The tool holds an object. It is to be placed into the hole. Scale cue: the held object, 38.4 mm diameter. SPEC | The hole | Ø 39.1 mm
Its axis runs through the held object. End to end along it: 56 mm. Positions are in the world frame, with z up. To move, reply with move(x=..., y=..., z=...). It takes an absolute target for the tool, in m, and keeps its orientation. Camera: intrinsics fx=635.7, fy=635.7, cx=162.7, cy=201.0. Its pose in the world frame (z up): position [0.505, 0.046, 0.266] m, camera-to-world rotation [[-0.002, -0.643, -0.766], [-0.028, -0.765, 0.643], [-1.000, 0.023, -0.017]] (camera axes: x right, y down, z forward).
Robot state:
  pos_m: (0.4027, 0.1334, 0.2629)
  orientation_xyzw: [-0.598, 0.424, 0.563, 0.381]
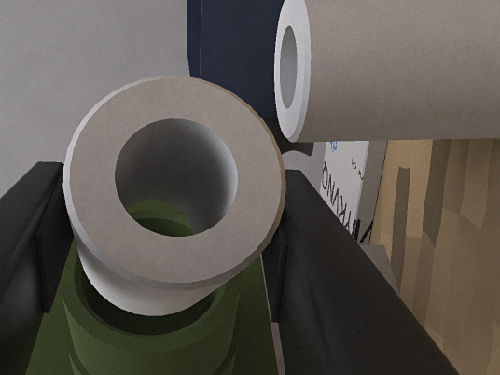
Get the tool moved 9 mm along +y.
move(x=0.4027, y=0.1424, z=0.2629)
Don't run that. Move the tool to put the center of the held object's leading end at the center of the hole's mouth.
move(x=0.3857, y=0.1359, z=0.2639)
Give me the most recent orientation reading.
[-0.598, 0.424, 0.563, 0.381]
